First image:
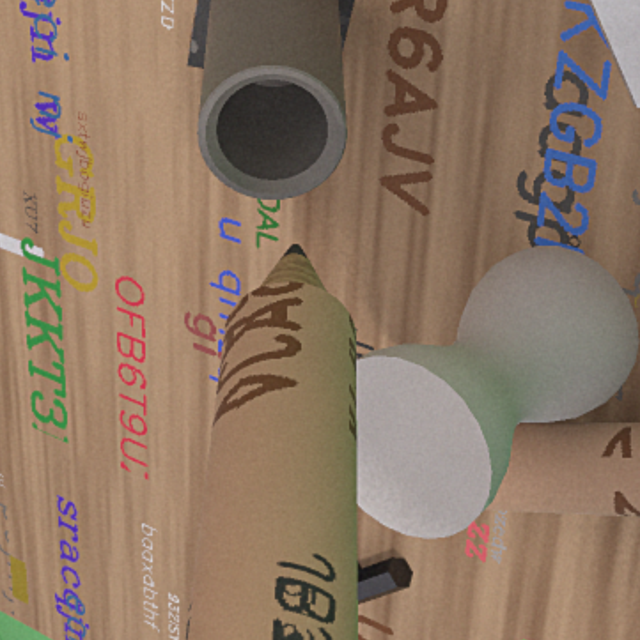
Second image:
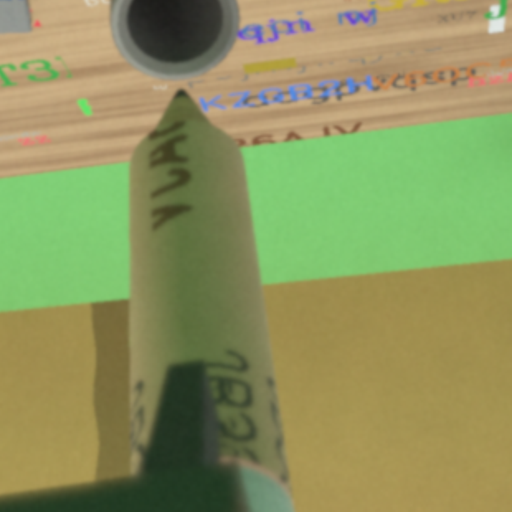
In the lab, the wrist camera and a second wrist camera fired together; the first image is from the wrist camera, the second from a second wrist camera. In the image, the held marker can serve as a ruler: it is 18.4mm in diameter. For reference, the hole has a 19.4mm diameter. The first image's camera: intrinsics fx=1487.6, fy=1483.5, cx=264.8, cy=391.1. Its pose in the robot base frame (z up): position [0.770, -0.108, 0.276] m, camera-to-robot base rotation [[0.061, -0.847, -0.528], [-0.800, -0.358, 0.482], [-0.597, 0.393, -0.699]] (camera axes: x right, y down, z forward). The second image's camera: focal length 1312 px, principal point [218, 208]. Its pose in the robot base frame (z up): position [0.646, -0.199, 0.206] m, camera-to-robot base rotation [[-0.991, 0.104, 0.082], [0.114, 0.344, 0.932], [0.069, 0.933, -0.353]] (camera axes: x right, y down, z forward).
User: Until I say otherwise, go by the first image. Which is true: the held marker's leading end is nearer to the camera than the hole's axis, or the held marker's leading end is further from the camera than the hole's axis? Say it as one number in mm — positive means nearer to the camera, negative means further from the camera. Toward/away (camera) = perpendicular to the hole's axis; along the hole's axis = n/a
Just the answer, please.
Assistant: 0
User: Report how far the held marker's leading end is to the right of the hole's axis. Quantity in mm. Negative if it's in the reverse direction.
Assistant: 4
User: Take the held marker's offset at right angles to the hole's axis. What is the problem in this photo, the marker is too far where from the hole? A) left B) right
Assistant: B
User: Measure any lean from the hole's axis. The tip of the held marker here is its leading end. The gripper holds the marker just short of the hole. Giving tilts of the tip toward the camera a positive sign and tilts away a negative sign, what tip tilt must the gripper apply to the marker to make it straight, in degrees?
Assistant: +2°
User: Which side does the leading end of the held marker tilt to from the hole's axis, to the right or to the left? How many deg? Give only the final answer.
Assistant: 2° right
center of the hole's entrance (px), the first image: [272, 135]
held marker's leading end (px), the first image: [295, 248]
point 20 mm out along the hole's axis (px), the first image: [271, 193]
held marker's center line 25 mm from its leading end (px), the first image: [289, 339]
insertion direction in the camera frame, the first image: [0.01, -0.61, 0.80]
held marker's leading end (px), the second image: [181, 93]
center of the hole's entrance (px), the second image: [175, 23]
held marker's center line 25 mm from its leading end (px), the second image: [187, 171]
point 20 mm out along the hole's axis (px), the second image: [181, 68]
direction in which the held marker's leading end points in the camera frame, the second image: [-0.06, -0.57, 0.82]
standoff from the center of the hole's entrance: 37 mm
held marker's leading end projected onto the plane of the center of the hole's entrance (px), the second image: [170, 6]
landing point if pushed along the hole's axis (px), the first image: [294, 134]
